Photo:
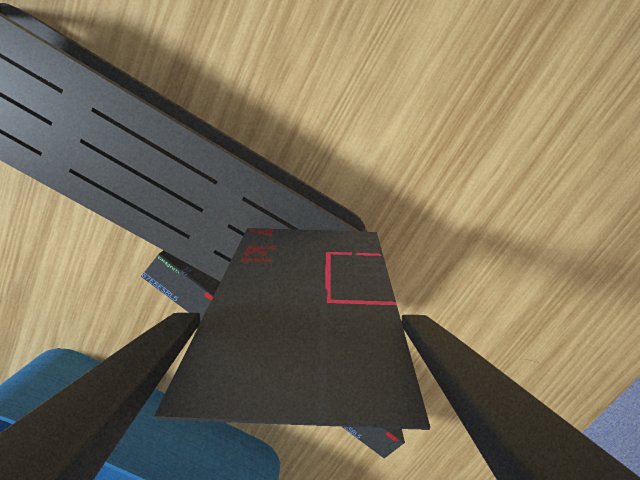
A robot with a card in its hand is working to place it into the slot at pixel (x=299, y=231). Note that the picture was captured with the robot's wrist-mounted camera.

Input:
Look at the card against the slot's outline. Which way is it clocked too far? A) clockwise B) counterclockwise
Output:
B
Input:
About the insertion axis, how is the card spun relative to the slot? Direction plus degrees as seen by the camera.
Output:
CCW 30°
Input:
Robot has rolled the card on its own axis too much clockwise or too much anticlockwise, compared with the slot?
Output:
anticlockwise
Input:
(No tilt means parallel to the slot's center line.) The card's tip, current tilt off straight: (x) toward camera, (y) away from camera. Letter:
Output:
x
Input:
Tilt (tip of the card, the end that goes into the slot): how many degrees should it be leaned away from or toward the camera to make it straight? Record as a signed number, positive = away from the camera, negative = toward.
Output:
9°
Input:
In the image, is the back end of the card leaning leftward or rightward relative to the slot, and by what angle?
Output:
Rightward, 3°
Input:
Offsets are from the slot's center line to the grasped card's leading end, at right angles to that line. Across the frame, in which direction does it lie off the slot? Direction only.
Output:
right
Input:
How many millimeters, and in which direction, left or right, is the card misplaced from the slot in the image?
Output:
4.8 mm, right
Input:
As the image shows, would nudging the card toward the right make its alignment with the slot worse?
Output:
Yes
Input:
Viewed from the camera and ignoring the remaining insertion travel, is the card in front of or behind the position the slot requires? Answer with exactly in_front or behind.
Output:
in_front
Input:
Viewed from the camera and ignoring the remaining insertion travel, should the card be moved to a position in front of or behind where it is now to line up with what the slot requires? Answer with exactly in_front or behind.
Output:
behind
